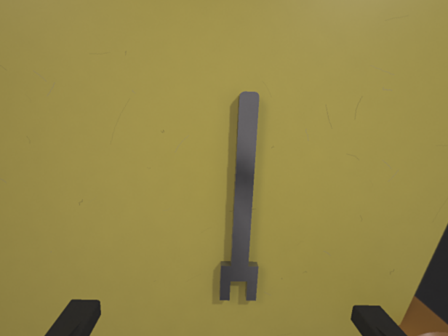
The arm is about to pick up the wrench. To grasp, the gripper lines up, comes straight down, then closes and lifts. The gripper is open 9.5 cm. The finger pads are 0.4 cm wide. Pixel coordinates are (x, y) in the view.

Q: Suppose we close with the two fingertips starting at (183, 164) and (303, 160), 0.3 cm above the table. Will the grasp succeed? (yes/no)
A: yes
